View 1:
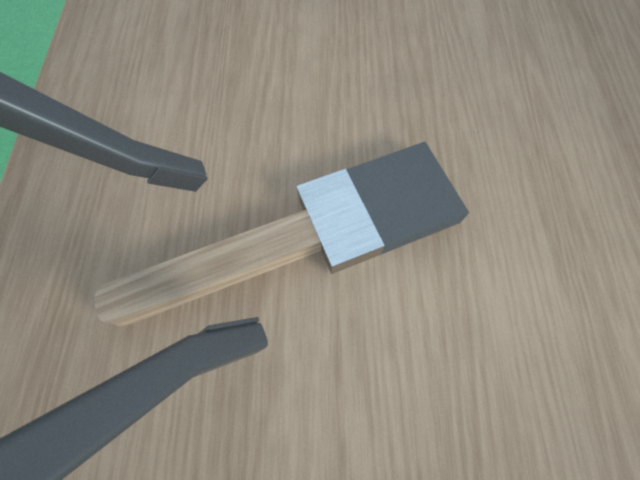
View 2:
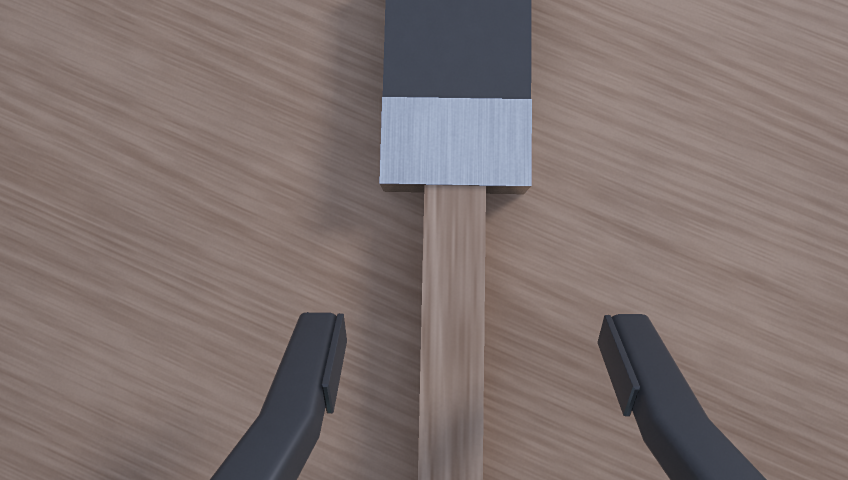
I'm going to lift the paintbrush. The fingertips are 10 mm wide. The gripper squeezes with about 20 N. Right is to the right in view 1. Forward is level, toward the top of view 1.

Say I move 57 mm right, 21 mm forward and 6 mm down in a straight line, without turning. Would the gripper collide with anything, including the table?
No
